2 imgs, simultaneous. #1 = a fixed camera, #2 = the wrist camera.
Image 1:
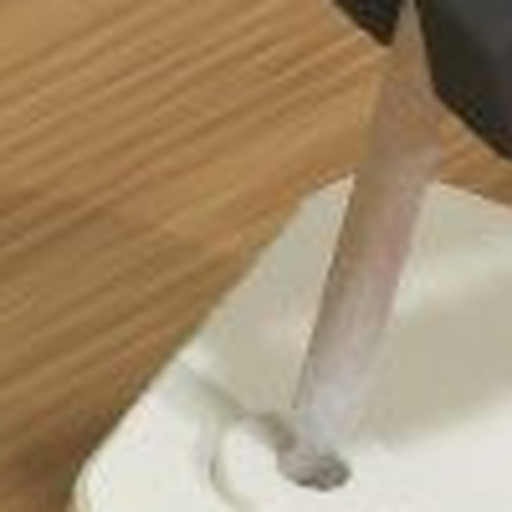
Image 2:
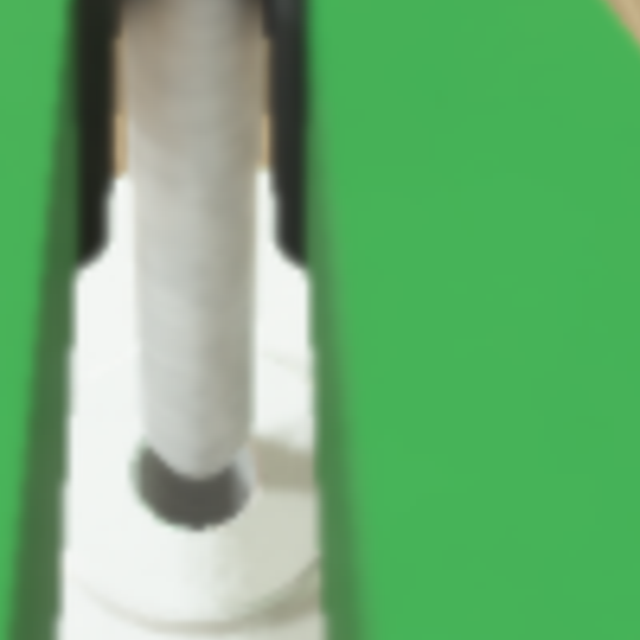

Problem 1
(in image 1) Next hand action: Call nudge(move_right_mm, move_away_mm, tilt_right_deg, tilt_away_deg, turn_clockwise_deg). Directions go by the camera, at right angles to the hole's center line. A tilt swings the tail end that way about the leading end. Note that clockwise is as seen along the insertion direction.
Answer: nudge(0.1, 0.0, 0, 0, 0)
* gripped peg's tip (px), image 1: (317, 440)
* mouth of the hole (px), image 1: (312, 465)
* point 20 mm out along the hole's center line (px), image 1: (373, 248)
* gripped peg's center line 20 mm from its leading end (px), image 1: (379, 223)
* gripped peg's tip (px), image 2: (197, 447)
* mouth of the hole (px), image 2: (196, 471)
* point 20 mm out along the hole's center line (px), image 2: (195, 246)
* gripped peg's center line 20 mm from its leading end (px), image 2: (195, 215)
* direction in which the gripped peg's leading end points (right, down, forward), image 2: [0.01, 0.60, 0.80]
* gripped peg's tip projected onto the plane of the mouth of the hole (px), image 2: (197, 470)
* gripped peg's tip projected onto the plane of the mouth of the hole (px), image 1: (311, 465)
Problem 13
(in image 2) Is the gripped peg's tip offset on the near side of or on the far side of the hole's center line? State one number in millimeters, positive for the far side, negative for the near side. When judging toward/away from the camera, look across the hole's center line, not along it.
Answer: 0.1
